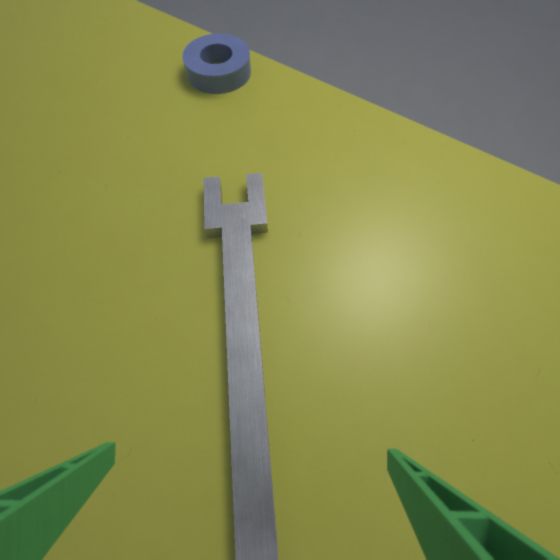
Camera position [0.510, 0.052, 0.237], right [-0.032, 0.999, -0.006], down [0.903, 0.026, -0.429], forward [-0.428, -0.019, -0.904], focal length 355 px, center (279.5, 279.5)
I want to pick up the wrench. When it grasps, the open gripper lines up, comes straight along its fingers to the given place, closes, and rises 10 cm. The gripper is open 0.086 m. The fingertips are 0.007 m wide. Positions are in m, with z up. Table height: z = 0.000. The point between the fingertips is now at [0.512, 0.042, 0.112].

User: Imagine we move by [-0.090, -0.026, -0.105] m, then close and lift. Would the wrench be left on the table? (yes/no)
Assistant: no
